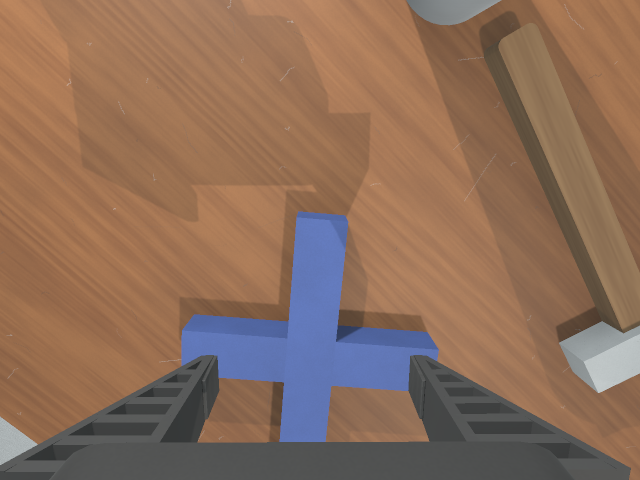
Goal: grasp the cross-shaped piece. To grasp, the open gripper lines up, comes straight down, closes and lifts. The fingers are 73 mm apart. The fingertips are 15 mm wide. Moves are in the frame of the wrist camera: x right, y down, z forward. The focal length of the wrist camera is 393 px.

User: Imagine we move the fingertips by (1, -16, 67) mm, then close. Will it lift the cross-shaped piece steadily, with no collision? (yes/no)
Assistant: no
